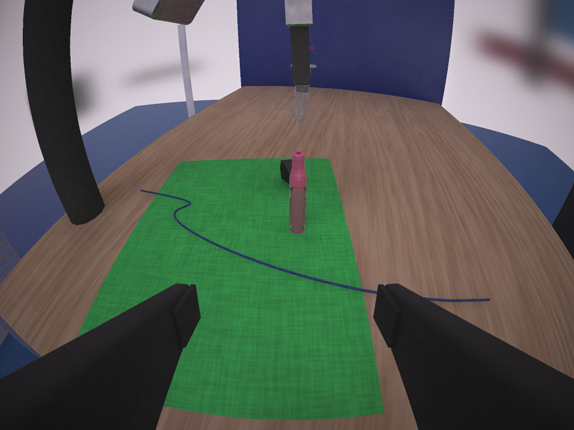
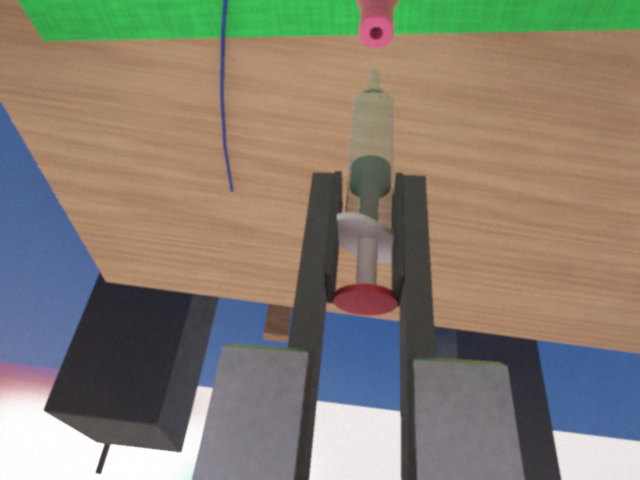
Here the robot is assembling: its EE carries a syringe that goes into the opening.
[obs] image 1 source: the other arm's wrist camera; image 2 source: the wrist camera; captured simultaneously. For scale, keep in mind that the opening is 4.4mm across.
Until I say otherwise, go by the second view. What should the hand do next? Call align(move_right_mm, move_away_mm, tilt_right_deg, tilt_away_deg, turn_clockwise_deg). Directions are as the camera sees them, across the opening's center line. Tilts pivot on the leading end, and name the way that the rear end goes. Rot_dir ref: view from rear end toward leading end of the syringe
align(0.0, -0.2, 0, -3, 0)
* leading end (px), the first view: (298, 132)
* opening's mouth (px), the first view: (298, 153)
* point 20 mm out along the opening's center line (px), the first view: (298, 131)
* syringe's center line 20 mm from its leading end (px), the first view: (300, 109)
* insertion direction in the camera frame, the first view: [0.01, 0.79, 0.61]
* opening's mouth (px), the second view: (376, 33)
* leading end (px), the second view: (374, 72)
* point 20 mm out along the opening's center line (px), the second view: (374, 73)
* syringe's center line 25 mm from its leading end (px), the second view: (372, 136)
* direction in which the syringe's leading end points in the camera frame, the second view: [0.09, -0.86, 0.50]
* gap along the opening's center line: 19 mm
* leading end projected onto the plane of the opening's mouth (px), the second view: (376, 33)
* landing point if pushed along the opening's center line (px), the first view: (298, 153)
